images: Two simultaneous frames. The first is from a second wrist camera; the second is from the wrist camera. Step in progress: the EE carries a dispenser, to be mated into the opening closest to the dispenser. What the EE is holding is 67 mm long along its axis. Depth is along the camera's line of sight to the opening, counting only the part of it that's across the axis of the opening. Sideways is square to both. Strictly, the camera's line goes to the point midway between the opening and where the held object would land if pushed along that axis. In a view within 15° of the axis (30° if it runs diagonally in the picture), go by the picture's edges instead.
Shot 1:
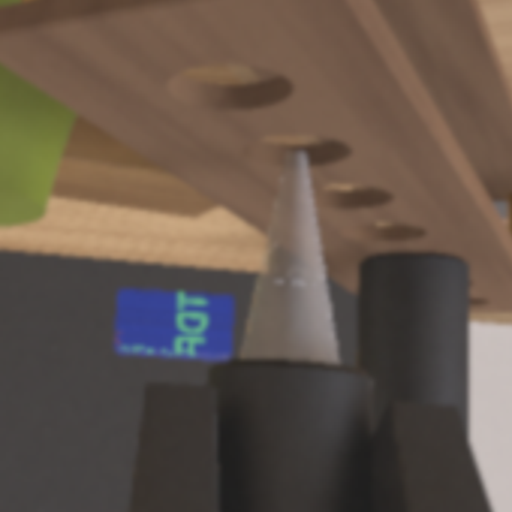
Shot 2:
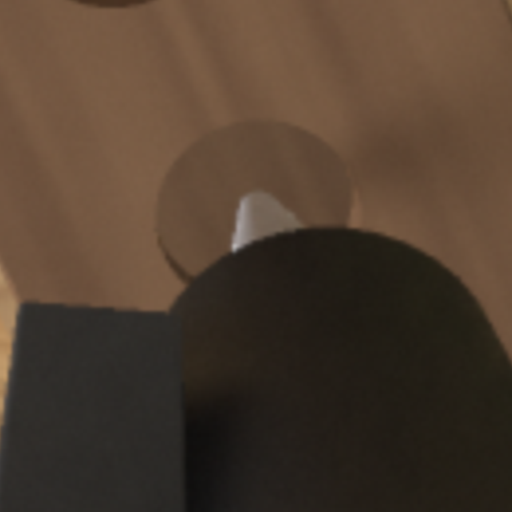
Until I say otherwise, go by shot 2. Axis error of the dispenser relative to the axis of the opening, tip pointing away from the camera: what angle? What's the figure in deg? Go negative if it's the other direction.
-1

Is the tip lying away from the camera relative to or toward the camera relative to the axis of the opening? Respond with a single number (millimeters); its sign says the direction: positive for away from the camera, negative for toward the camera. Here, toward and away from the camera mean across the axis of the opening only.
-0.6
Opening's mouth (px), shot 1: [296, 151]
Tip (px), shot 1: [295, 154]
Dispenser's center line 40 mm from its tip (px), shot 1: [285, 481]
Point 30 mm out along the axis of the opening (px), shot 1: [287, 394]
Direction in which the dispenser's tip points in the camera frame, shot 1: [0.08, -0.98, 0.20]
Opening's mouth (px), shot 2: [257, 216]
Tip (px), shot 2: [258, 208]
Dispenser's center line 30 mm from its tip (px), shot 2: [328, 412]
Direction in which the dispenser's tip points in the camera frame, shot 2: [0.07, -0.28, 0.96]
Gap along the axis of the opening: 0.2 mm
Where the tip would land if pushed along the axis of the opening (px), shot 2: [257, 207]
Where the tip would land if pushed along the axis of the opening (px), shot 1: [295, 153]

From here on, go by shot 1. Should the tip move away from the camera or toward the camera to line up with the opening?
Toward

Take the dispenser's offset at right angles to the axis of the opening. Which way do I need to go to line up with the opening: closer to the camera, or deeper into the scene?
Closer to the camera.

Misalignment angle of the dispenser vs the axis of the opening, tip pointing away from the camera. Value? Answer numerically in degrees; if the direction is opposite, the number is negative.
1
